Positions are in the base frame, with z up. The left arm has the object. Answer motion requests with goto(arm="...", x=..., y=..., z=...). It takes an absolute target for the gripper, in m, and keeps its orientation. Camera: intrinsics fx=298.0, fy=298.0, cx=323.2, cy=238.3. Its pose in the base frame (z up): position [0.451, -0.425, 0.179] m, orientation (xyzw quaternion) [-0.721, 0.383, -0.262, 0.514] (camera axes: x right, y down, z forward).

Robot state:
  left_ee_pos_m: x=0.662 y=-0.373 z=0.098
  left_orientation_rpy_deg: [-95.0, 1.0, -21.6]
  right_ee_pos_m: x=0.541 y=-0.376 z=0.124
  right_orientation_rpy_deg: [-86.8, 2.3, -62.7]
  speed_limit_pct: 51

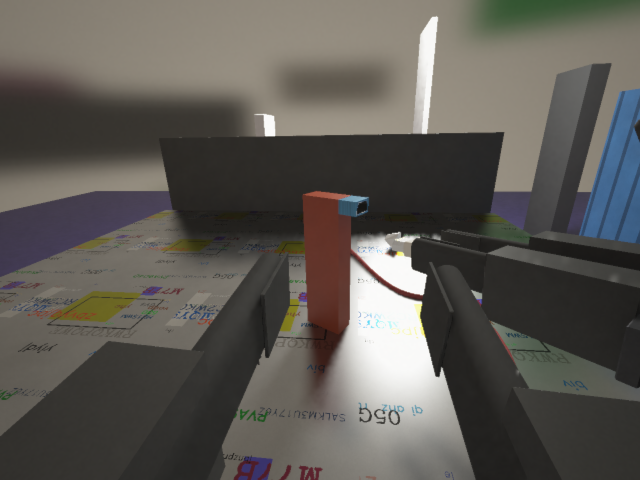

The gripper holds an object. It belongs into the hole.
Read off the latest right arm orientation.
[-86.8, 2.3, -62.7]
